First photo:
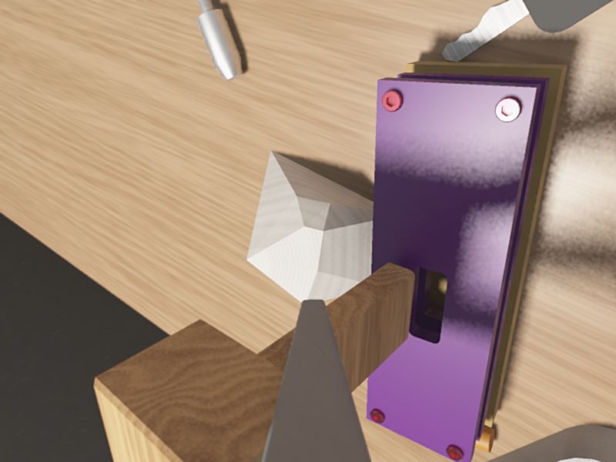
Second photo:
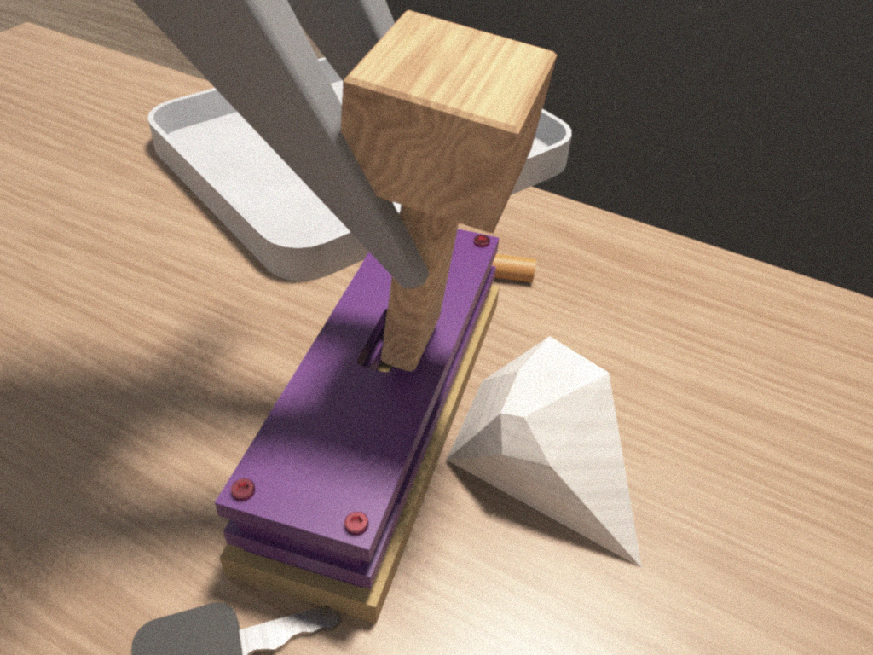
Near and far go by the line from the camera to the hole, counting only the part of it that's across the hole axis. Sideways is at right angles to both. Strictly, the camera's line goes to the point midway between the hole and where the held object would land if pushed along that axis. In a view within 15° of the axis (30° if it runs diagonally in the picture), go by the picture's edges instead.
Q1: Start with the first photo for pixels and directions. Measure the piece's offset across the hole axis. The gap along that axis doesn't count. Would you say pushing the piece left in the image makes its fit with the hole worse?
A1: Yes

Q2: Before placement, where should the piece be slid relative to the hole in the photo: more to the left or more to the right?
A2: It should be slid more to the right.

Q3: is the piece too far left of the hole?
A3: yes

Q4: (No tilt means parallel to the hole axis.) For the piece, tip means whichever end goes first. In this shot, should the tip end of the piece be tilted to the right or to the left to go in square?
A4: It should be tilted to the left.

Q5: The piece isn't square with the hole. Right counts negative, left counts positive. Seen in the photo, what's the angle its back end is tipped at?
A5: 6°
